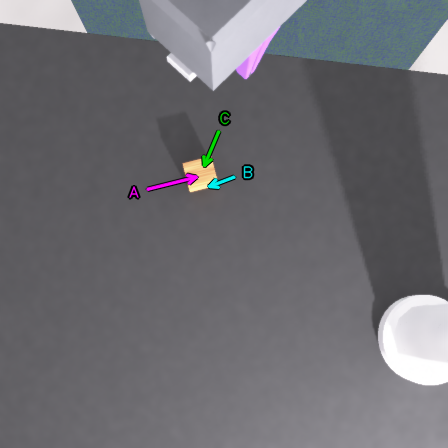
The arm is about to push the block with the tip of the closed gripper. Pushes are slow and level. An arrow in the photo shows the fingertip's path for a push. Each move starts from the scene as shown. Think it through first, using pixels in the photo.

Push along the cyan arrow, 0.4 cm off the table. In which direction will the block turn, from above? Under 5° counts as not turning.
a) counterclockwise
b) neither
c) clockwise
Center of mass: (200, 174)
Path: (233, 177) to (209, 186)
Looking along the push, its line passes 1.3 cm left of the center of mass.
Pushing on the left turns it clockwise.
Answer: c

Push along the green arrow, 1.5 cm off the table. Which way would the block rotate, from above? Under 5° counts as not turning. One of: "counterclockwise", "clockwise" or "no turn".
Center of mass: (200, 174)
Path: (218, 131) to (204, 165)
The line of the push goes through the center of mass.
The fingertip meets that side 36° from head-on, so it slides along it, and the force ends up left of the center of mass.
That turns it clockwise.
Answer: clockwise
